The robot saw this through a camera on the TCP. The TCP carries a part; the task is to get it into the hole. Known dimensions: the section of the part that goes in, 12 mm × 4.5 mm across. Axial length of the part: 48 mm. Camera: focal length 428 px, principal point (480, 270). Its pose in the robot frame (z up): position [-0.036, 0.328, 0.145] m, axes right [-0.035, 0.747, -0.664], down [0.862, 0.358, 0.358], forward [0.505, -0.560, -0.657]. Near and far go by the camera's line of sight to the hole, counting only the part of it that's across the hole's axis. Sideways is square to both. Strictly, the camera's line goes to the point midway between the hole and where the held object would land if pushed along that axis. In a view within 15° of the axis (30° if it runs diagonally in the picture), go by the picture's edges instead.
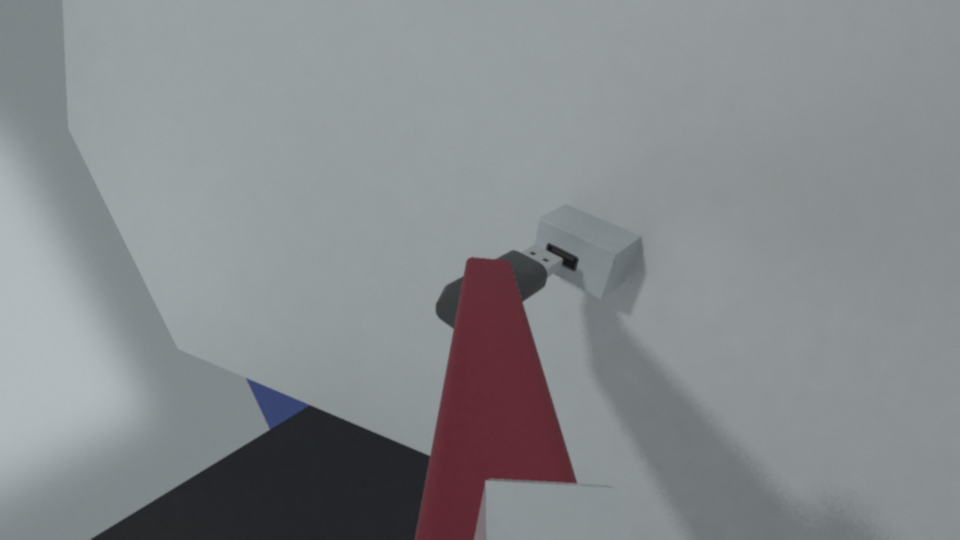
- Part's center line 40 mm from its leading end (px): (469, 303)
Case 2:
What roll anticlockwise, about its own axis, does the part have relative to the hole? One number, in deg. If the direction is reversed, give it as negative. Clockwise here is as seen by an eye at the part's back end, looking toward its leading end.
0
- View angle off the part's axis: 40 deg
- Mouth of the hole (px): (561, 257)
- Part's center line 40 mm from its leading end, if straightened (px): (469, 303)
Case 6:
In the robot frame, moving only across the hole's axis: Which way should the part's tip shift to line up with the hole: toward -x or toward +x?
+x
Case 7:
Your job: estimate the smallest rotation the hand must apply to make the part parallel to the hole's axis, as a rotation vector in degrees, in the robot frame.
[0, 0, 0]
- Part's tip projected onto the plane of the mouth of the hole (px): (563, 246)
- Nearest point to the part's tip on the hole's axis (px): (545, 267)
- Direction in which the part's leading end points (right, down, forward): [0.66, -0.36, 0.66]
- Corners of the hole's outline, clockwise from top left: (548, 244), (577, 258), (574, 270), (546, 255)
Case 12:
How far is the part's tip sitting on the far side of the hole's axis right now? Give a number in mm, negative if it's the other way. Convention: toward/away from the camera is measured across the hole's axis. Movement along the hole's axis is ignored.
-4
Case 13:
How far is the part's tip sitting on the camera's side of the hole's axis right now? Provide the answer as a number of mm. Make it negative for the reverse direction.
+4
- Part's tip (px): (547, 256)
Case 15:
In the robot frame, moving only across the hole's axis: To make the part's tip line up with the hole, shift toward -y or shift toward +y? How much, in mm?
0 mm
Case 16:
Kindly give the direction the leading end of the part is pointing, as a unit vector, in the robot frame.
[0.00, 0.00, -1.00]
